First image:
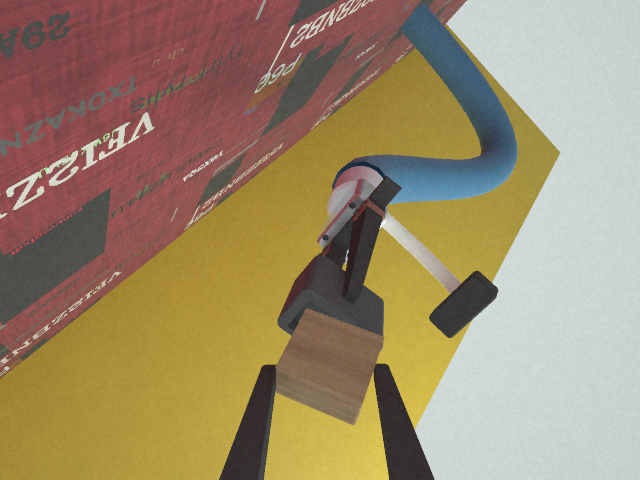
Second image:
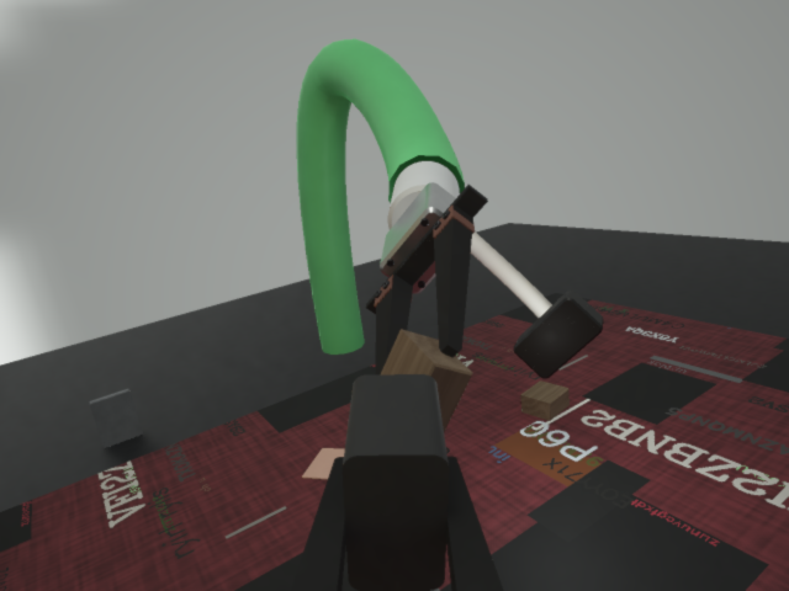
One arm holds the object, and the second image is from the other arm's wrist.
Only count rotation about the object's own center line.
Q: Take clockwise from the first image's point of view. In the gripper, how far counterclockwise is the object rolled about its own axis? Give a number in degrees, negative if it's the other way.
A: -7

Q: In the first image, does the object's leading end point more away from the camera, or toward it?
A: away

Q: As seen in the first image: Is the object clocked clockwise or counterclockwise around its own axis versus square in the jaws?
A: clockwise
